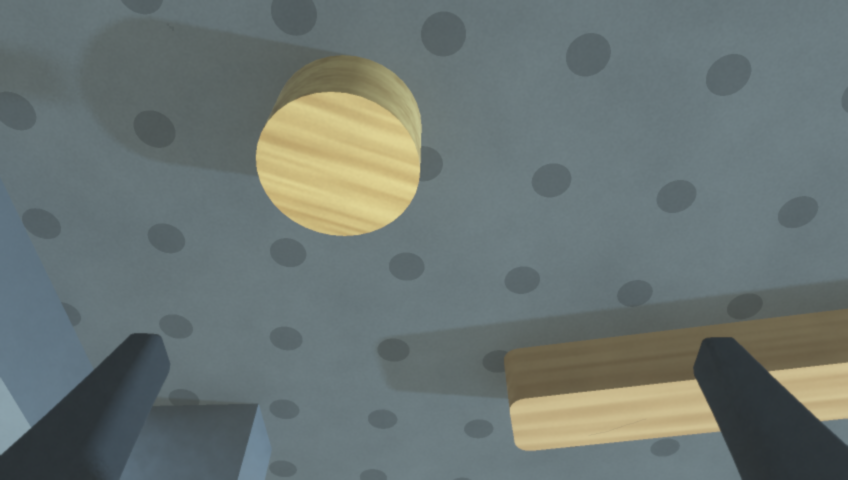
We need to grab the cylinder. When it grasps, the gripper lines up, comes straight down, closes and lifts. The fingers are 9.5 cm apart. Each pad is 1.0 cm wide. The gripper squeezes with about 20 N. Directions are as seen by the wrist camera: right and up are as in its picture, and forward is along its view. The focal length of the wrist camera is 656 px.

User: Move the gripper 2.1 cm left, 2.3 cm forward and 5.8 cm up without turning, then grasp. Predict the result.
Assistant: A finger catches its edge, and pushes it aside.
